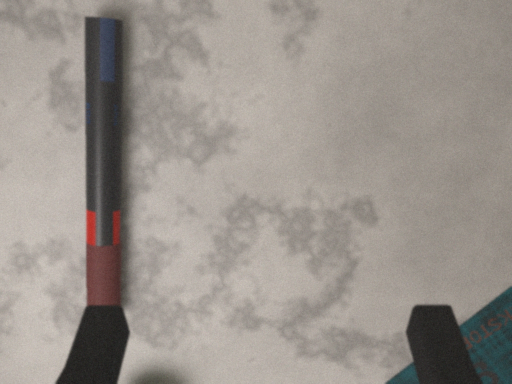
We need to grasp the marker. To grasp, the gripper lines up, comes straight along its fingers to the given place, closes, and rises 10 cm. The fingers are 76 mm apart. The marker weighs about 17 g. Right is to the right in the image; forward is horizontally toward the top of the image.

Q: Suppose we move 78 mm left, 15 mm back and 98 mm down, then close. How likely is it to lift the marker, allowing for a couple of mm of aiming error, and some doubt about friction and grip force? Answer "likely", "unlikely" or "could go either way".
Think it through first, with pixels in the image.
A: Open fingertips: [22, 245] and [181, 244]
Their height above the table: 9 mm
Way in: clear.
The fingers overlap it by 10 mm from their tips.
Width at the pads: 16 mm
Once gripped, the pads press on it about 10° from head-on.
Weight: about 17 g
Center of mass: [103, 179]
The pads can hold that.
Answer: likely
